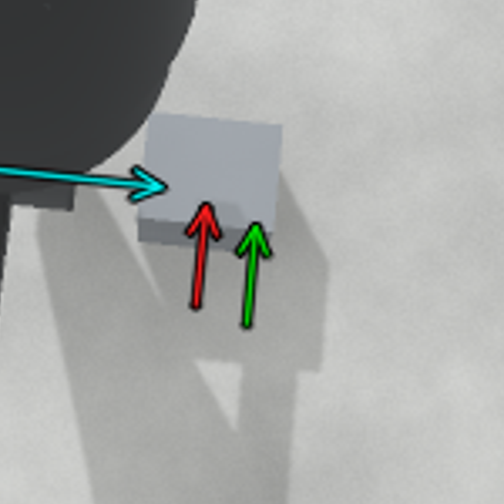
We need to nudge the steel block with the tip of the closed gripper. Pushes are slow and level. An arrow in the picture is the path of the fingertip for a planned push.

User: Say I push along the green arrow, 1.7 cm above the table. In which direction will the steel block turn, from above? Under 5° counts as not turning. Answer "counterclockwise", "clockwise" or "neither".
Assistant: counterclockwise
